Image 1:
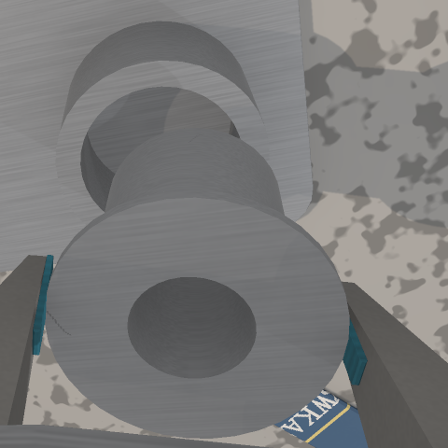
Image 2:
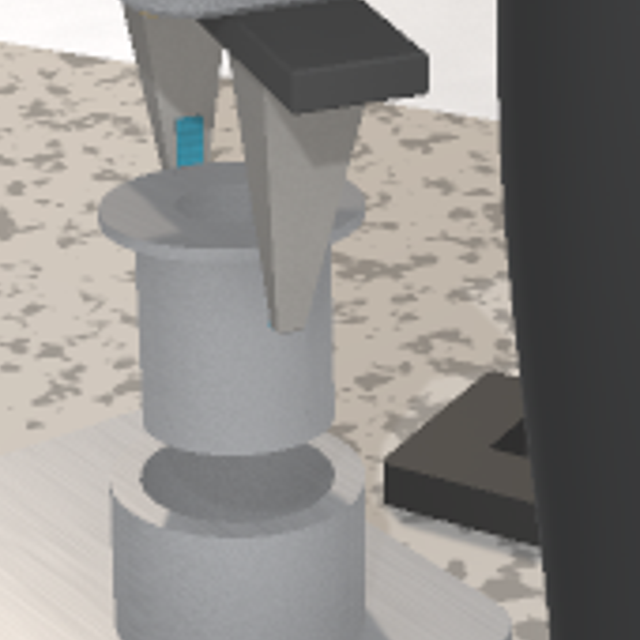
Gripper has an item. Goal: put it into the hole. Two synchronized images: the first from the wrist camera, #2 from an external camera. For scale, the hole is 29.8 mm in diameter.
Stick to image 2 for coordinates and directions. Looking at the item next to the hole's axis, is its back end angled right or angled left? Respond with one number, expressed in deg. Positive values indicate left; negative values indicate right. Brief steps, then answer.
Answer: Leading end at [238, 416]
30 mm back along its center line: [232, 227]
If it were straight, that would be at [235, 233]
The difference has a component of 3.5 px left
At about 6.86 px/mm, that's 3.5 / 6.86 = 0.5 mm
Its back end leans asin(0.5 / 30) = 1° that way, so its leading end points right
Final answer: 1
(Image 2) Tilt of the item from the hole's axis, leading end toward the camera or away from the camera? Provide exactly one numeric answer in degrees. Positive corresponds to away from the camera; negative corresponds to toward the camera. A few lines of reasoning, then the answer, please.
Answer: Leading end at [238, 416]
30 mm back along its center line: [232, 227]
If it were straight, that would be at [235, 233]
The difference has a component of 6.4 px away from the camera
At about 2.79 px/mm, that's 6.4 / 2.79 = 2.3 mm
Its back end leans asin(2.3 / 30) = 4° that way, so its leading end points toward the camera
Final answer: -4
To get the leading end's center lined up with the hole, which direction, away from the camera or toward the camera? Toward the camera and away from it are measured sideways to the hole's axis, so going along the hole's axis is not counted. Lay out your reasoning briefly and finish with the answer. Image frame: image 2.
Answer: Image 2: leading end at [238, 416], hole at [237, 475]
Image 1: leading end at [192, 206], hole at [160, 163]
Let g be the gap along the axis, d the offset away from image 2's camera, and s the offset to the right in image 2
s ≈ 0.3 mm
In image 2 it looks 8.7 mm out along the axis: 0.88 g + 0.47 d = 8.7
In image 1 it looks 4.9 mm across the axis (right is positive): -0.87 d + 0.49 s = 4.9
Solving: g = 12.8 mm, d = -5.5 mm
Final answer: away
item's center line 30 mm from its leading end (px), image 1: [191, 312]
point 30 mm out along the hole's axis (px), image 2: [234, 297]
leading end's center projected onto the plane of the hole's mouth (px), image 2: [239, 492]
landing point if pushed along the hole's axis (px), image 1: [187, 172]
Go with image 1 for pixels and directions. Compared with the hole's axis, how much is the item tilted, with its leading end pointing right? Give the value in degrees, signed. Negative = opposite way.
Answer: 4
